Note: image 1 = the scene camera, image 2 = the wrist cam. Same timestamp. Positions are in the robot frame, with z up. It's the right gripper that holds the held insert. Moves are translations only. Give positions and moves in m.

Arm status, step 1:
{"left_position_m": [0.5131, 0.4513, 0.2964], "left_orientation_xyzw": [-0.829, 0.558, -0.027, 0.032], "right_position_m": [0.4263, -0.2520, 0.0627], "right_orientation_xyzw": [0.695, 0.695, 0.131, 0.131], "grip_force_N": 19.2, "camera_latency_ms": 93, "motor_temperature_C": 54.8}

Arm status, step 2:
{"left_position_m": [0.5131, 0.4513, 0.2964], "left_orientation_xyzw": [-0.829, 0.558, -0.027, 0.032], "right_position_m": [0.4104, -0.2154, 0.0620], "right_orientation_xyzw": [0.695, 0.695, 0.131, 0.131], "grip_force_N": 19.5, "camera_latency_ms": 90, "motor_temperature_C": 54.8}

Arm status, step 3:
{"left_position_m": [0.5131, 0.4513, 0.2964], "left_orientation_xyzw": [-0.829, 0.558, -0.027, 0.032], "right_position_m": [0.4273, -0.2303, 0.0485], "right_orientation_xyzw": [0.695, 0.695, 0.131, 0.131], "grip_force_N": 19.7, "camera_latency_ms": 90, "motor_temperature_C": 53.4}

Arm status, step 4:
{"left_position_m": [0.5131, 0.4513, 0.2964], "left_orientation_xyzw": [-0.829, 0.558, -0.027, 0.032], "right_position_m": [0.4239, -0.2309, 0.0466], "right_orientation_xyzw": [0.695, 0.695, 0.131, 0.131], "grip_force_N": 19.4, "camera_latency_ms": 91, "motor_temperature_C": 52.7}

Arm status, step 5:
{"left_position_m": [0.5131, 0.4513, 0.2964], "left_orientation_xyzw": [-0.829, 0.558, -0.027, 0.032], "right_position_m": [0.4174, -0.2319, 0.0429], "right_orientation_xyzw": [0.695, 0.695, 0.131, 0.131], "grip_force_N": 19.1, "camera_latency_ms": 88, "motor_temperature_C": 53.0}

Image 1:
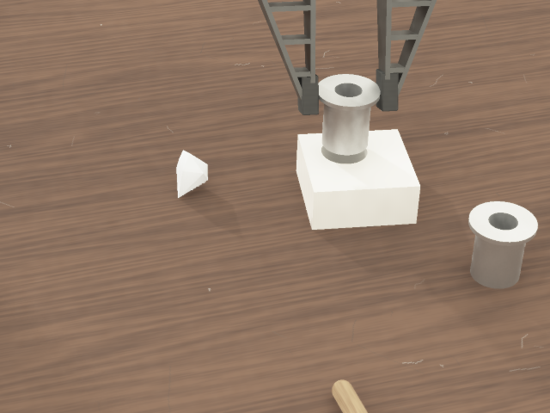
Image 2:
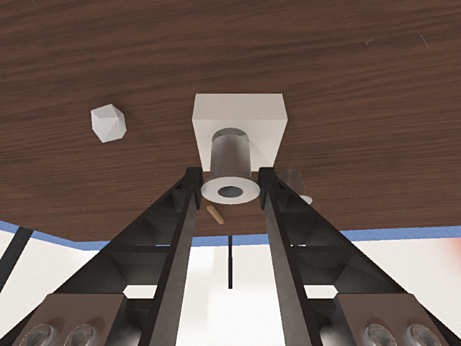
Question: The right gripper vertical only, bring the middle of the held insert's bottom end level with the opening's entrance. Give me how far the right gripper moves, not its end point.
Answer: [0.0000, 0.0000, -0.0046]
